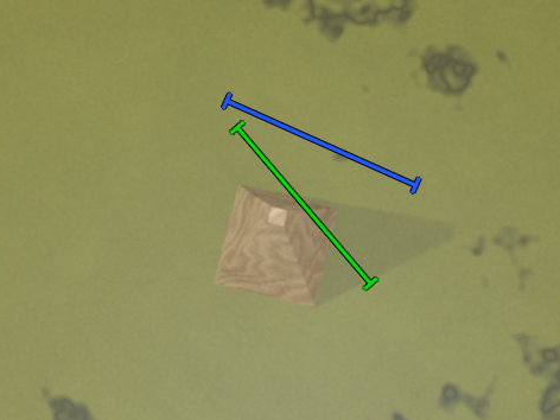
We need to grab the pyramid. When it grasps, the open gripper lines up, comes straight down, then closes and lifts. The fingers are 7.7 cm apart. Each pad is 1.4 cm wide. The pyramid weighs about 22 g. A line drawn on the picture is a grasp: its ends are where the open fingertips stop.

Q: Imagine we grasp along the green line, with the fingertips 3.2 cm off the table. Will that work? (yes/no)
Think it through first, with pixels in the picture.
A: Open fingertips: [237, 127] and [370, 283]
Way in: clear.
The fingers overlap it by 1.7 cm from their tips.
They meet a corner or a slope.
That's too steep for friction to hold.
Answer: no
